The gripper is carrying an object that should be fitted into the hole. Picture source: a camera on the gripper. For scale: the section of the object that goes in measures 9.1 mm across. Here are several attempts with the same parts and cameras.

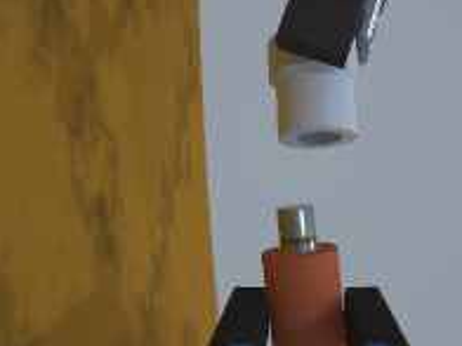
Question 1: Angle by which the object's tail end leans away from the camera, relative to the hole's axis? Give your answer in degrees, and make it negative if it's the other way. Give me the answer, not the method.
15
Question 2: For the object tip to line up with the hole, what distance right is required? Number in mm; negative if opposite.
6.0
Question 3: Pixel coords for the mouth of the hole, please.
[317, 138]
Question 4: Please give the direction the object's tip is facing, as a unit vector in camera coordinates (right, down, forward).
[-0.10, -0.99, 0.00]
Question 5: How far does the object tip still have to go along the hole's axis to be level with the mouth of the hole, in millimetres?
11.0 mm

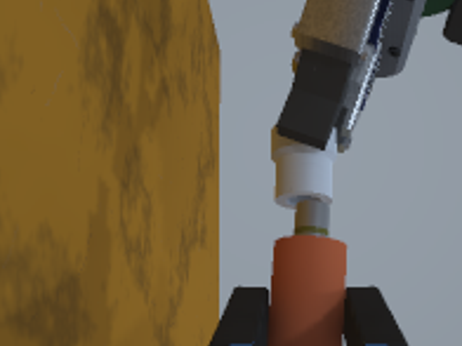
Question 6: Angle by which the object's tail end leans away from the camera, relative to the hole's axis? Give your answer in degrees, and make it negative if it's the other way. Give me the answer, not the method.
-1
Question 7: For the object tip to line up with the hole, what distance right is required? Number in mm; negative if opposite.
-2.6
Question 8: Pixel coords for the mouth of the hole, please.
[303, 201]
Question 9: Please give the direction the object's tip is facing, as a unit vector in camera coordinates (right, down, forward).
[0.07, -0.91, 0.41]
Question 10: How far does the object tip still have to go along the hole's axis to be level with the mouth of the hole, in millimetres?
5.7 mm

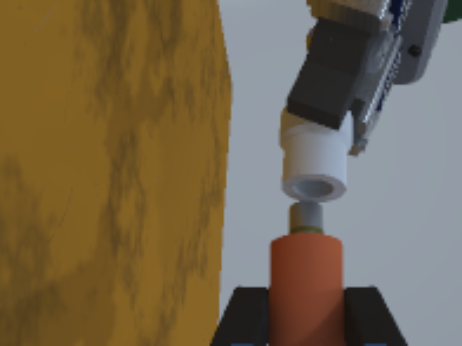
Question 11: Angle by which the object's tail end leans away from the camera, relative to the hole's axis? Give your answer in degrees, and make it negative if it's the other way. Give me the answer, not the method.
2
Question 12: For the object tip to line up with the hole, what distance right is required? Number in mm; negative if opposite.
1.8
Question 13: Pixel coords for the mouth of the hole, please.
[313, 188]
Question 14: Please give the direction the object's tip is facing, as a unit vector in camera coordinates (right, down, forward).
[0.00, -0.87, 0.49]
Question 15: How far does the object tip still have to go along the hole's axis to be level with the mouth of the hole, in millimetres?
2.2 mm

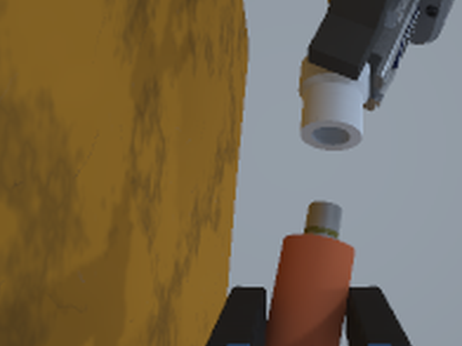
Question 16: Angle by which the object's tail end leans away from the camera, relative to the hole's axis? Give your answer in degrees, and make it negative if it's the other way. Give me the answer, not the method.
2
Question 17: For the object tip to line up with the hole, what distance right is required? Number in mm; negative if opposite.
0.2
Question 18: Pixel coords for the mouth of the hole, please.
[331, 136]
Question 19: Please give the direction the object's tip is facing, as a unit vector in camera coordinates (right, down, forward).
[0.18, -0.89, 0.43]
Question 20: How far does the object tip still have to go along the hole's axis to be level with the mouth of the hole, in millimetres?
17.8 mm

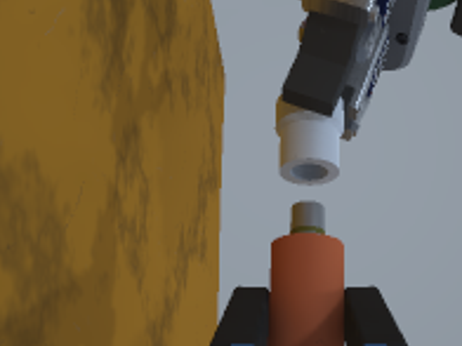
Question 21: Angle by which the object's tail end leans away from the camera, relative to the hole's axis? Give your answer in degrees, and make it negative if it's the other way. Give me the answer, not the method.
0
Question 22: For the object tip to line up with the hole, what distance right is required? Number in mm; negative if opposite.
0.3
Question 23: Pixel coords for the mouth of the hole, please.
[309, 172]
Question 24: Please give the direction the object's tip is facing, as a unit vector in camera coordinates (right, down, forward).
[0.02, -0.87, 0.49]
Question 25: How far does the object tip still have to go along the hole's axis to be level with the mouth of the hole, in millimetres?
10.2 mm

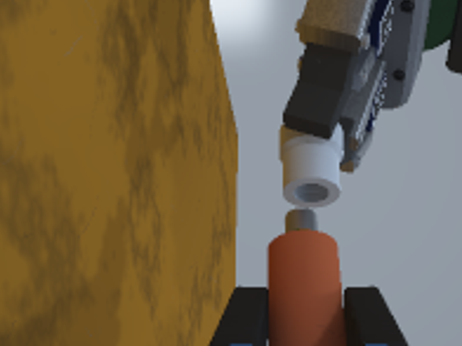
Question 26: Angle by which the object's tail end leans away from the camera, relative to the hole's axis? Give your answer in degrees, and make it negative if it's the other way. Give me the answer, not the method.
-6
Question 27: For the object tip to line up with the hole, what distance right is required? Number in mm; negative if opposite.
3.0
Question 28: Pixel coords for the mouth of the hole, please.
[311, 193]
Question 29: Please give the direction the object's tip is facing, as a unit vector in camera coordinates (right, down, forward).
[-0.04, -0.73, 0.68]
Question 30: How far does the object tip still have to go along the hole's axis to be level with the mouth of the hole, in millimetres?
9.1 mm

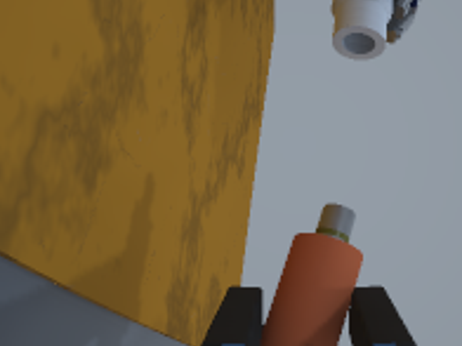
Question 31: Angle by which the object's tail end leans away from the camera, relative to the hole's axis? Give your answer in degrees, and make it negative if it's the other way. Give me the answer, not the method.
1
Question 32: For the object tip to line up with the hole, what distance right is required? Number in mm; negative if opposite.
0.6
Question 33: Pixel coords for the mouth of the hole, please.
[358, 43]
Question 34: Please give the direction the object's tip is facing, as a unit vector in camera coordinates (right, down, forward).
[0.30, -0.84, 0.44]
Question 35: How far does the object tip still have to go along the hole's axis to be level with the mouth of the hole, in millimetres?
54.7 mm

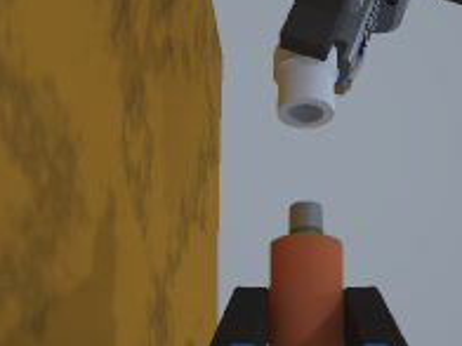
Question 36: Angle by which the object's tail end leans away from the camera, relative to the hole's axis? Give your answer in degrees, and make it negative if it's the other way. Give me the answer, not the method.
0
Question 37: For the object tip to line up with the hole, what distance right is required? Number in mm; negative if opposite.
0.0
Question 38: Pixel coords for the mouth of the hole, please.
[305, 113]
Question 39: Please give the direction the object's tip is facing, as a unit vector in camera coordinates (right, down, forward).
[0.00, -0.87, 0.49]
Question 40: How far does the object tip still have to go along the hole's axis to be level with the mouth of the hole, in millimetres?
29.6 mm
